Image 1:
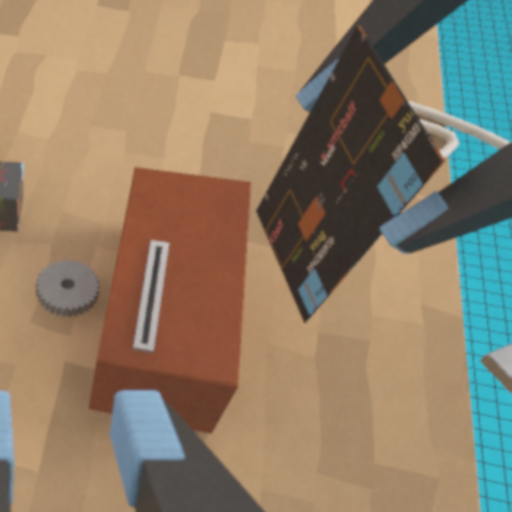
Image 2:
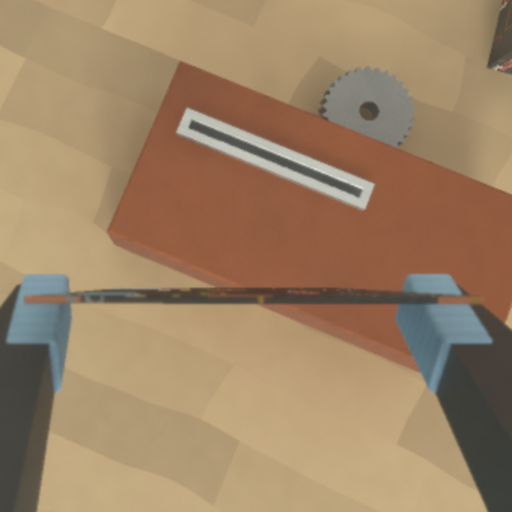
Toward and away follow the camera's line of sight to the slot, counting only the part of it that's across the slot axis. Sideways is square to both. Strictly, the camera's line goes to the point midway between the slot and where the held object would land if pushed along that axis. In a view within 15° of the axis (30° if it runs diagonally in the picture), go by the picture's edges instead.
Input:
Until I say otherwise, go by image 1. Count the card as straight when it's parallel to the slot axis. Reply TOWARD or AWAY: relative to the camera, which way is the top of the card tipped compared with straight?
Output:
TOWARD
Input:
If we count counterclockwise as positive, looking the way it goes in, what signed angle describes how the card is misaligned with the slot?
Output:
23°
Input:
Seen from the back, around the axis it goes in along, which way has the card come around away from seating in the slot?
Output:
Counterclockwise
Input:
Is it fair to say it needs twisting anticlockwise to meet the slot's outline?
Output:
No
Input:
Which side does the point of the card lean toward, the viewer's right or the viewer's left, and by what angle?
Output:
The viewer's left, 4°
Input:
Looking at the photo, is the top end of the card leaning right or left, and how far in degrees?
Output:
Right, 4°
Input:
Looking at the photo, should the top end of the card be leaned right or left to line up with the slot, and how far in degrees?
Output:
Left, 4°
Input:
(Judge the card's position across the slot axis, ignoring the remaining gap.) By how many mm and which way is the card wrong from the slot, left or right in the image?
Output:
44 mm right
